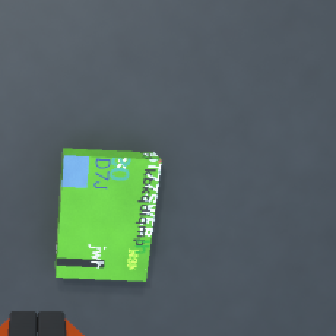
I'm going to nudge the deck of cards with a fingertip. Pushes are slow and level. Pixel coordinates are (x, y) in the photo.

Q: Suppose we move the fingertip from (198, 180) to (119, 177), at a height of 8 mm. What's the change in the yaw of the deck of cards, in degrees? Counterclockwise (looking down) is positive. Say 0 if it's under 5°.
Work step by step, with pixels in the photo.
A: In the photo, it goes mostly left.
The center of mass is at (104, 215).
The push's line passes above the center of mass.
Pushing left, above the center of mass, turns it counterclockwise.
Answer: 31
